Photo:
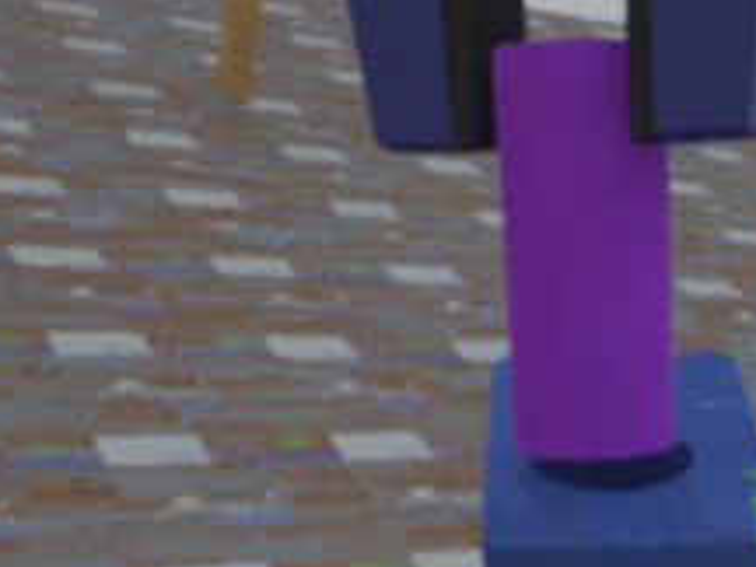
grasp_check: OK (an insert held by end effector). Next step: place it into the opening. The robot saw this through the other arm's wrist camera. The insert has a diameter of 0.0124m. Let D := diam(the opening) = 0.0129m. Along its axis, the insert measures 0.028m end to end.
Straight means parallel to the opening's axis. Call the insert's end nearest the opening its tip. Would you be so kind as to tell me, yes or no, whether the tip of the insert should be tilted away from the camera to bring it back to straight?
Yes

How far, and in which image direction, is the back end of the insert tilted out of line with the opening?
2° to the left

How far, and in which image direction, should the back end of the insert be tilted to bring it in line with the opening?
2° to the right

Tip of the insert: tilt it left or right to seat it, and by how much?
Left by 2°

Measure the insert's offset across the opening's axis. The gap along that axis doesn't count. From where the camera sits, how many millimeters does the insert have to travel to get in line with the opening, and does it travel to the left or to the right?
1.4 mm, to the right

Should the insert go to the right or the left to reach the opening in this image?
The right

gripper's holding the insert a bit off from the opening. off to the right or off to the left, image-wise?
to the left

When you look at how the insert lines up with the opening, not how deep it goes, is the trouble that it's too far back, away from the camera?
No
